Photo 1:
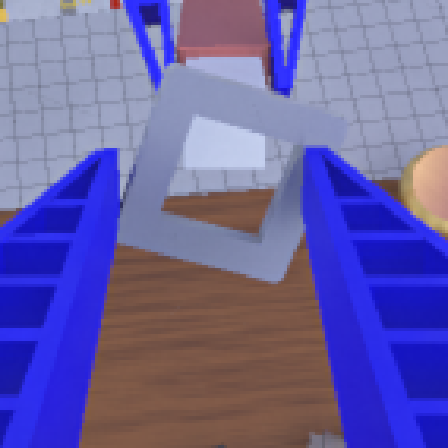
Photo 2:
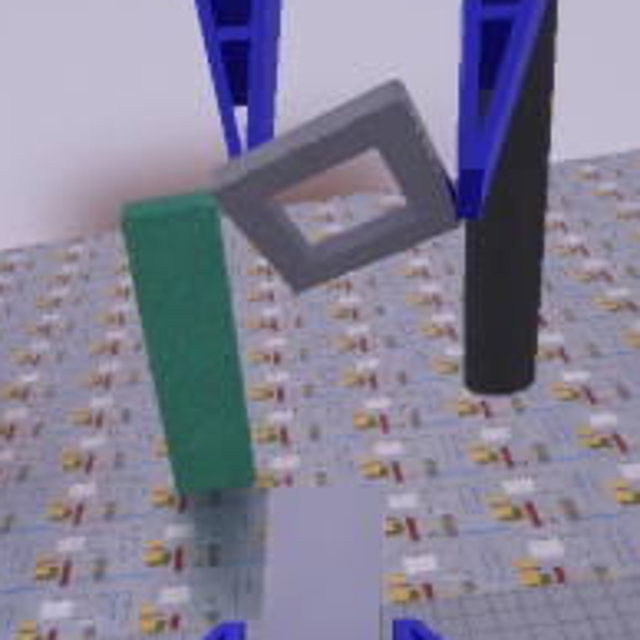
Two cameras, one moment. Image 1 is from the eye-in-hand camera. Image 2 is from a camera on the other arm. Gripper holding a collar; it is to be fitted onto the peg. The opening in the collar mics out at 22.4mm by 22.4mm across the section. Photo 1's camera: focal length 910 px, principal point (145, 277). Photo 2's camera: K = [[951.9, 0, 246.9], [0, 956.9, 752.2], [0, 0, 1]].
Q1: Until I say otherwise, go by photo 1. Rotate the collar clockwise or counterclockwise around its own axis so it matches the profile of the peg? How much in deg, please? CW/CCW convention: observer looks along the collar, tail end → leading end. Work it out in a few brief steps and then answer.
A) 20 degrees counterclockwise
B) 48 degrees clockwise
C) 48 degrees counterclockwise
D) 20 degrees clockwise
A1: Across its leading end, its midline runs from (137, 150) to (309, 197)
Matched to the peg, that would run from (133, 180) to (316, 168)
So it's rolled about 20° clockwise
Answer: A

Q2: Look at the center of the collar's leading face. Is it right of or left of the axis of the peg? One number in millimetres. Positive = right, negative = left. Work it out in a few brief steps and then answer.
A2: Leading end at (225, 174), peg at (224, 130)
Gap along the axis ≈ 54.3 mm
Pushed straight on, it lands at (222, 96)
Its miss has a component of 0.7 px left
Scale that way ≈ 3.9 px/mm
Offset = 0.7 / 3.9 = 0.2 mm
Answer: -0.2

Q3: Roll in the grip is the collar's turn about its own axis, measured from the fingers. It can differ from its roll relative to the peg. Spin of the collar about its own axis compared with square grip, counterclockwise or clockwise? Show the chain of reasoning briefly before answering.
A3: Across its leading end, its midline runs from (137, 150) to (309, 197)
Square in the fingers, that would run from (133, 180) to (316, 168)
So it's rolled about 20° clockwise
Answer: Clockwise

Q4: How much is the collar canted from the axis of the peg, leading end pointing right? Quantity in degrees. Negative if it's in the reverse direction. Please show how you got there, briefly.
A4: Leading end at (225, 174)
10 mm back along its center line: (234, 194)
If it were straight, that would be at (226, 193)
The difference has a component of 7.6 px right
At about 5.21 px/mm, that's 7.6 / 5.21 = 1.5 mm
Its tail end leans asin(1.5 / 10) = 9° that way, so its leading end points left
Answer: -9

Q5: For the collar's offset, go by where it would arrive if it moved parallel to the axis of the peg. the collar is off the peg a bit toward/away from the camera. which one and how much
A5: toward, 9.0 mm
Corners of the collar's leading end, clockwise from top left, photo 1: (167, 60), (346, 113), (276, 274), (110, 232)
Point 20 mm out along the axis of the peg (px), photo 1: (225, 157)
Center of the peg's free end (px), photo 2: (329, 506)
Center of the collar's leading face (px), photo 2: (342, 210)
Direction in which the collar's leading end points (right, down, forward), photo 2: [0.09, 0.99, -0.13]
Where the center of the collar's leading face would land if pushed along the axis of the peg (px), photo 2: (330, 488)

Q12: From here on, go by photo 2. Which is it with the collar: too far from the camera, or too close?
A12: Too close to the camera, 9.0 mm.

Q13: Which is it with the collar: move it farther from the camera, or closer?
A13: Move it farther from the camera, 9.0 mm.

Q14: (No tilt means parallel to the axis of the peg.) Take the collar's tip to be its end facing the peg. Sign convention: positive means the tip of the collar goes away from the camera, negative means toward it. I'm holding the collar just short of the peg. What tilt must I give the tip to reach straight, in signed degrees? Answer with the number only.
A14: 2

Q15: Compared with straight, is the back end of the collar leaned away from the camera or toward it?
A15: Away from the camera
